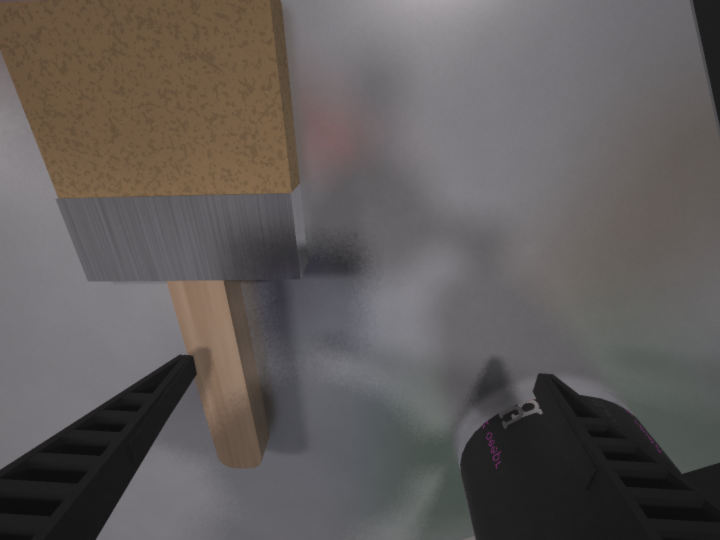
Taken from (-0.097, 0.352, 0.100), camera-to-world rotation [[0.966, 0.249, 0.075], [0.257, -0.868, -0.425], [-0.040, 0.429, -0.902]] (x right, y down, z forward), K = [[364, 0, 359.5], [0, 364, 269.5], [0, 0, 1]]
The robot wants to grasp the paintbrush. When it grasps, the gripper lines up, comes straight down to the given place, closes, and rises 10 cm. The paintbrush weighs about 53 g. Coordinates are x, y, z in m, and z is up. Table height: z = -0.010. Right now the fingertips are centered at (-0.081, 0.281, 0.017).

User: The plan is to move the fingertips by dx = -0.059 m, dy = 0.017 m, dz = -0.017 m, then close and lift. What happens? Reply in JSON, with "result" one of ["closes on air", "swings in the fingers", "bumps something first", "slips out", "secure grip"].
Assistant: {"result": "secure grip"}
